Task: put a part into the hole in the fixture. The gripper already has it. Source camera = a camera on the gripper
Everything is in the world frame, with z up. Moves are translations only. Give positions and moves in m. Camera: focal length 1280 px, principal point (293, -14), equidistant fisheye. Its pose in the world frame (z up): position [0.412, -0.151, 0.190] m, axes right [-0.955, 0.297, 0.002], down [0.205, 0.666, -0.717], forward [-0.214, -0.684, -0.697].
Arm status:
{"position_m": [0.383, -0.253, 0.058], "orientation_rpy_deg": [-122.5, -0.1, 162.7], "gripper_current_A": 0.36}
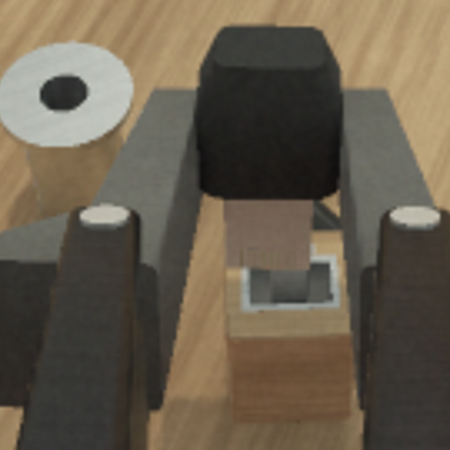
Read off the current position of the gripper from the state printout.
[0.383, -0.253, 0.058]
